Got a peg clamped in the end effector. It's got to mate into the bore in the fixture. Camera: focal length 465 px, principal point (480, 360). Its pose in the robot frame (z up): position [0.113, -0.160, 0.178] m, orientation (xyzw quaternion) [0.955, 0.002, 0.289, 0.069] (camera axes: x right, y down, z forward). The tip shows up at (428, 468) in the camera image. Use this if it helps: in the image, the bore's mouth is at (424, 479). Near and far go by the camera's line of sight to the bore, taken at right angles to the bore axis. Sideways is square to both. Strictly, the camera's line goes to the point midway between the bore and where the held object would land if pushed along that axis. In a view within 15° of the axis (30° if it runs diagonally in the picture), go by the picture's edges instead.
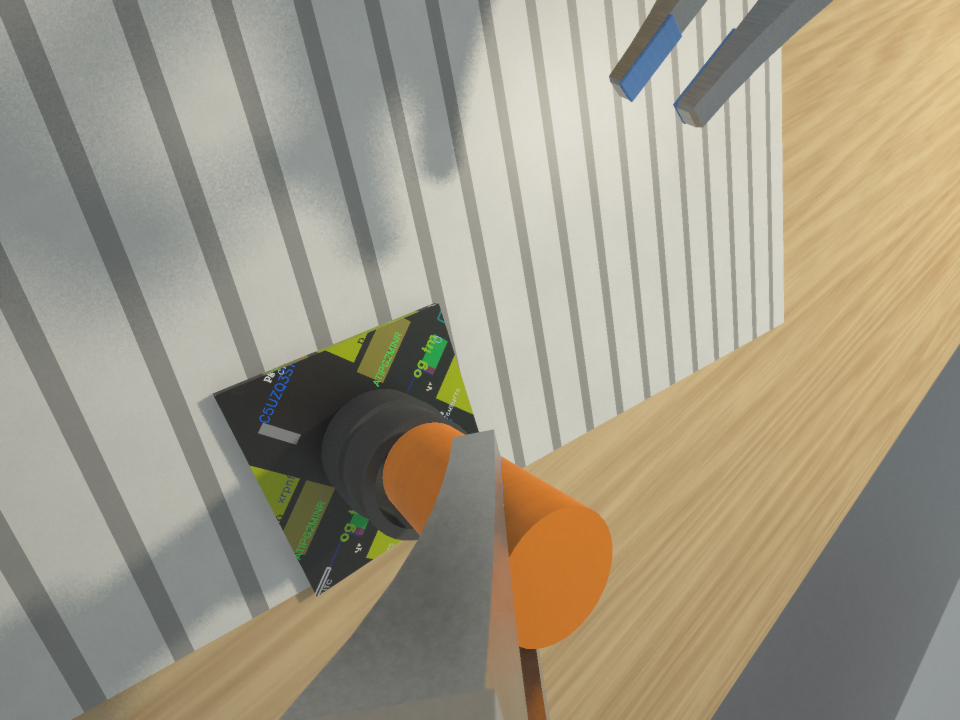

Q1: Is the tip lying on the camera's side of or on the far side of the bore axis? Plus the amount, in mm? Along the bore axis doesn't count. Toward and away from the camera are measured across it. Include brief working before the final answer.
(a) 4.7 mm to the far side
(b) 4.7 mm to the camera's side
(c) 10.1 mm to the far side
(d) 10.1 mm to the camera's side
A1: Tip at (428, 468), bore at (424, 479)
Gap along the axis ≈ 5.2 mm
Pushed straight in, it lands at (421, 463)
Its miss has a component of 11.6 px towards the camera
Scale that way ≈ 2.49 px/mm
Offset = 11.6 / 2.49 = 4.7 mm
So: b
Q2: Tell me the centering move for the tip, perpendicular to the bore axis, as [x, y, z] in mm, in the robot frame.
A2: [1.3, -5.6, 0.0]
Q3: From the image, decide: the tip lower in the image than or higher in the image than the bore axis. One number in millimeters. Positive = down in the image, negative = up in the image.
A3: -3.4
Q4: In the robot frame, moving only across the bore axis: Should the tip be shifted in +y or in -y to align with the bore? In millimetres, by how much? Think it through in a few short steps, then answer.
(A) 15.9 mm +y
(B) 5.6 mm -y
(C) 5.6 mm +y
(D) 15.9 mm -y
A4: Move down in the image ≈ 3.4 mm, along [-0.65, -0.76, 0.00]
Move away from the camera ≈ 4.6 mm, along [0.76, -0.65, 0.00]
y: 3.4 × -0.76 + 4.6 × -0.65 = -5.6 mm
So: B
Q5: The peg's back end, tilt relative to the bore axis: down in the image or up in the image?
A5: down
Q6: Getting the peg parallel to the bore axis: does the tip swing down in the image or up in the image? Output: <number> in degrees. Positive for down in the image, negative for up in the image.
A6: 2
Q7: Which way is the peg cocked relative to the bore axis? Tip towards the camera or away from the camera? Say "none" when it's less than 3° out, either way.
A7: none
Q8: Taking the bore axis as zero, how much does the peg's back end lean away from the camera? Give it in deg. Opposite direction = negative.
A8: -1
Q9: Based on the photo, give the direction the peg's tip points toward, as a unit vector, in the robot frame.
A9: [0.05, 0.02, -1.00]
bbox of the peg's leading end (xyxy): [382, 422, 469, 514]
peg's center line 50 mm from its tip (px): (518, 543)
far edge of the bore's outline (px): (457, 502)
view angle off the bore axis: 35°
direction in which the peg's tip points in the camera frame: [-0.51, -0.15, 0.85]
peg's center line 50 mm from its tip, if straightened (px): (526, 538)
